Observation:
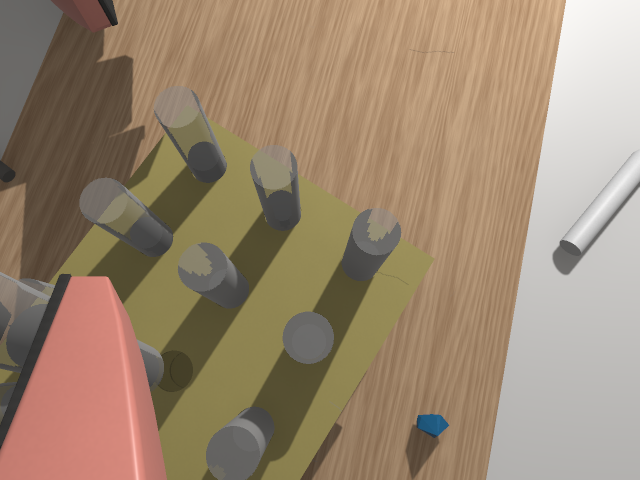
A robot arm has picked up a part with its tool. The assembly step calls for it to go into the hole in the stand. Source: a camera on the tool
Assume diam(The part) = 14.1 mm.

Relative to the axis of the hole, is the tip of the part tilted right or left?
Right
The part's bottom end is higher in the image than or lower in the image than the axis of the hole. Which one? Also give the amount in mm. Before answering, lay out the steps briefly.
Tip at x=140, y=371, hole at x=173, y=371
Gap along the axis ≈ 46.0 mm
Pushed straight in, it lands at x=181, y=367
Its miss has a component of 3.6 px up in the image
Scale that way ≈ 2.85 px/mm
Offset = 3.6 / 2.85 = 1.3 mm
Final answer: Higher, 1.3 mm
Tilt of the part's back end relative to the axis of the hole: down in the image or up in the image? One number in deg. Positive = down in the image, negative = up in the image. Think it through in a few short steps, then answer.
Tip at x=140, y=371
50 mm back along its center line: x=37, y=335
If it were straight, that would be at x=48, y=379
The difference has a component of 44.4 px up in the image
At about 5.68 px/mm, that's 44.4 / 5.68 = 7.8 mm
Its back end leans asin(7.8 / 50) = 9° that way, so its tip points down in the image
Final answer: -9
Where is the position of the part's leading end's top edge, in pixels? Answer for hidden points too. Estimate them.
x=143, y=348
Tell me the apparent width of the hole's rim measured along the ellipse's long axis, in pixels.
42 px
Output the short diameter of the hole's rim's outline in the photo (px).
39 px
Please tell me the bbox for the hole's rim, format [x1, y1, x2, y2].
[153, 350, 193, 391]
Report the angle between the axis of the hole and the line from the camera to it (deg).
15 degrees
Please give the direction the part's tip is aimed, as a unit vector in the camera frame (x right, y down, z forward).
[0.07, 0.38, 0.92]
